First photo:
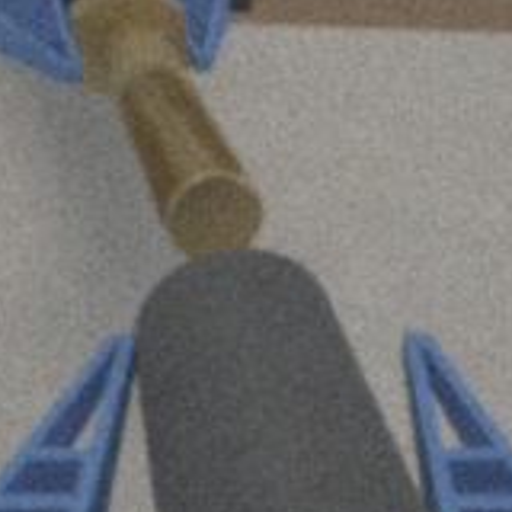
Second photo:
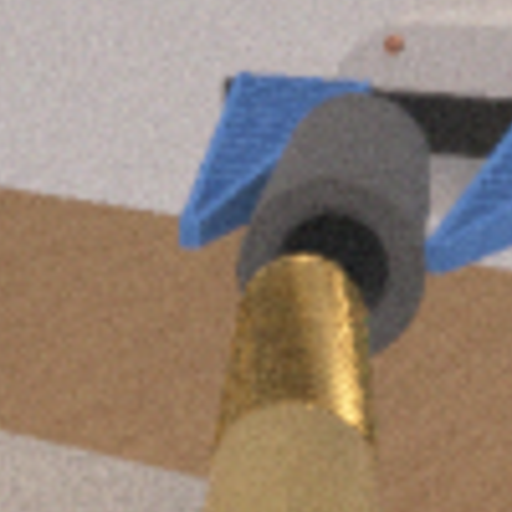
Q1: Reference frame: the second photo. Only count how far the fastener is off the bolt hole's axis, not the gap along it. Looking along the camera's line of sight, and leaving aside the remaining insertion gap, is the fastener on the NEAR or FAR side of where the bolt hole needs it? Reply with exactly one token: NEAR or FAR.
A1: NEAR

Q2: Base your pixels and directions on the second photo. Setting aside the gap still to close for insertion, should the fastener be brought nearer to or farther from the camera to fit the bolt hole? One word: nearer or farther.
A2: farther

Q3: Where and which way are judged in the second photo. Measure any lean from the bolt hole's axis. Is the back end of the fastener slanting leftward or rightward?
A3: It slants rightward.

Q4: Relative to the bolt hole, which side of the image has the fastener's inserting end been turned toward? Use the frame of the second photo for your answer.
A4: Left

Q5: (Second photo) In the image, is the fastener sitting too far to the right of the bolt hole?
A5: No

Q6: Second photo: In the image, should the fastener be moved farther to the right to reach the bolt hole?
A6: Yes

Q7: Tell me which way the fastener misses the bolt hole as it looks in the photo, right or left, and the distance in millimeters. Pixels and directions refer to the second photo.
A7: Left, 2.9 millimeters
